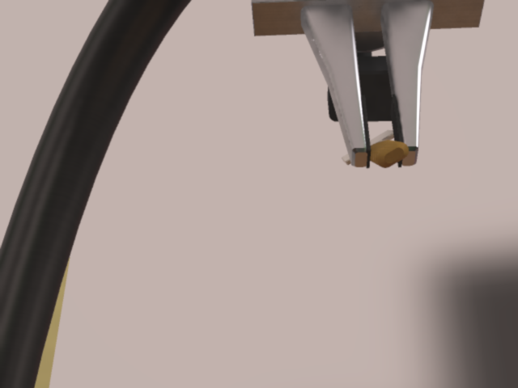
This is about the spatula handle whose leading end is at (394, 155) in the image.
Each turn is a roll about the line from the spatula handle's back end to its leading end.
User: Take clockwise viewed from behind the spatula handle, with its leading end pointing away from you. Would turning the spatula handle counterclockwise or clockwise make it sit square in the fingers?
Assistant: Counterclockwise

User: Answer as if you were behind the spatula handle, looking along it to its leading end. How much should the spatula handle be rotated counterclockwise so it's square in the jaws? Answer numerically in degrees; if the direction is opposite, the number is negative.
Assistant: 30
